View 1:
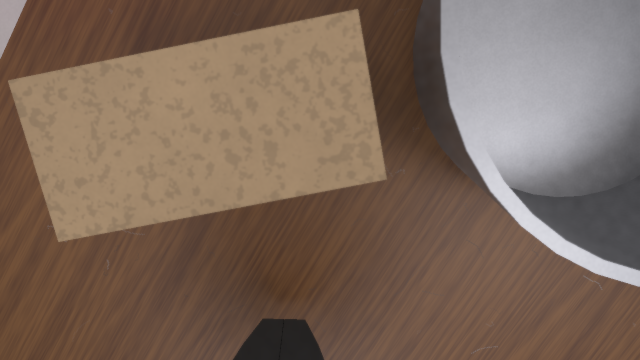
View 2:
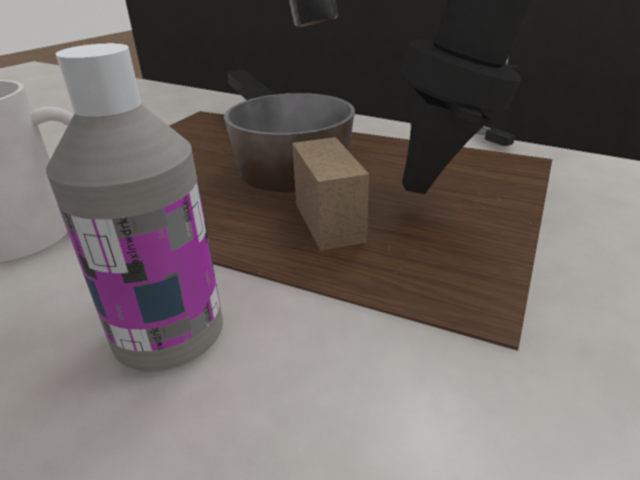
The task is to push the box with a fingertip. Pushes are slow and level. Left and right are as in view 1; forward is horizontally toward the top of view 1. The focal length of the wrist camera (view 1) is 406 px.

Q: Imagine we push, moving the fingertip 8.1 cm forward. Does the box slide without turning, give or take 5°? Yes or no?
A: No

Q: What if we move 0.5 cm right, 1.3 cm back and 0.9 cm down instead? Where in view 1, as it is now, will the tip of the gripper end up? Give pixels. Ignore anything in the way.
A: [301, 354]
